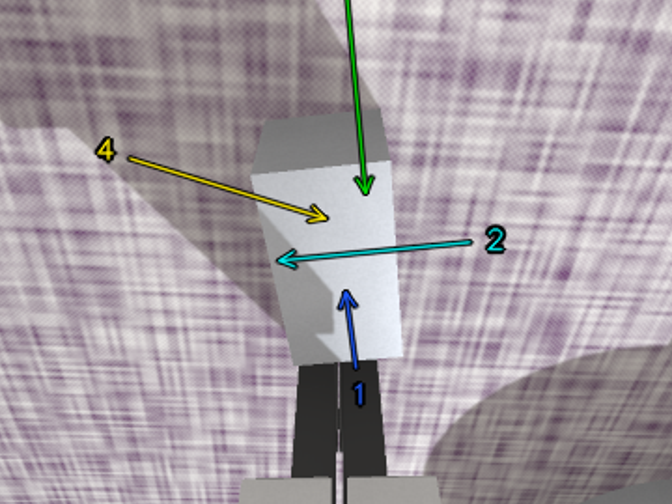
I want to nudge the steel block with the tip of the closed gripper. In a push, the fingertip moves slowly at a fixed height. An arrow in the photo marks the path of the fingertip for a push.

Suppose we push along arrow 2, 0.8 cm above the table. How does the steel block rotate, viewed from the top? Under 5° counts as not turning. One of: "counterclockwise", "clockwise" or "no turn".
clockwise
